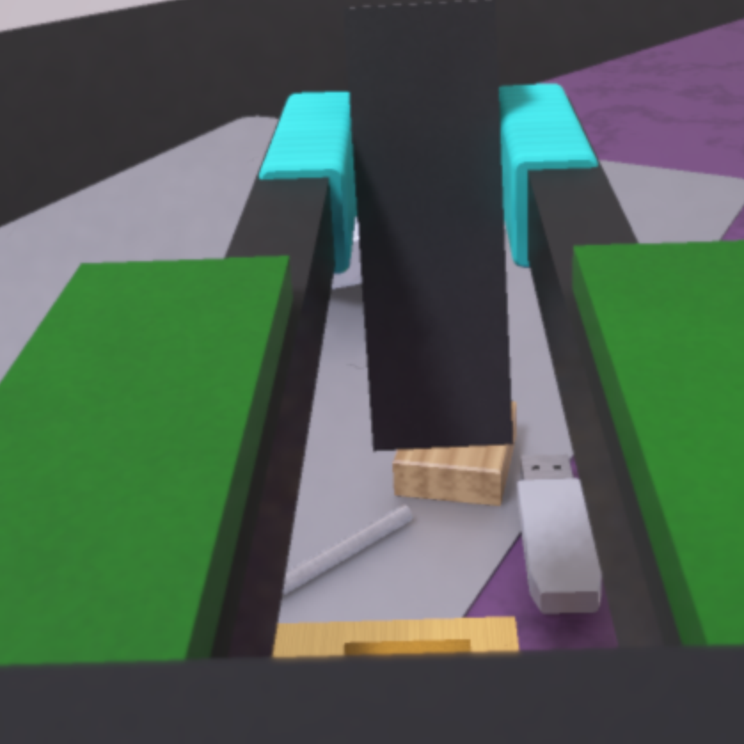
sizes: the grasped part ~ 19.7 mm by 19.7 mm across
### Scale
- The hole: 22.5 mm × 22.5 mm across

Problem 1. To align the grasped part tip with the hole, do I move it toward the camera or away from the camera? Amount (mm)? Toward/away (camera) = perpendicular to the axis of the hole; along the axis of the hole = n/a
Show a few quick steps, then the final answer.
Leading end at (441, 421), hole at (406, 689)
Gap along the axis ≈ 53.5 mm
Pushed straight in, it lands at (451, 696)
Its miss has a component of 8.5 px toward the camera
Scale that way ≈ 4.65 px/mm
Offset = 8.5 / 4.65 = 1.8 mm
Answer: away, 1.8 mm
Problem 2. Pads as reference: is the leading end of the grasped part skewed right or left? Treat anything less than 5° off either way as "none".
none
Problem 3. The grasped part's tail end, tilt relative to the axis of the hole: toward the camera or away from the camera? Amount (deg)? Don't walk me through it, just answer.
away, 11°
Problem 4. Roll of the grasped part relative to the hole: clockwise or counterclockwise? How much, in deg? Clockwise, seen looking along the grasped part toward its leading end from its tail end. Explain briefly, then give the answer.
Across its leading end, its midline runs from (375, 424) to (508, 418)
Matched to the hole, that would run from (375, 424) to (508, 418)
So it's rolled about 0°
Answer: 0°
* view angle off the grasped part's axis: 68°
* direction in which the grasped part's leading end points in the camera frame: [0.06, 0.98, 0.19]
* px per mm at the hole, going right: 5.9
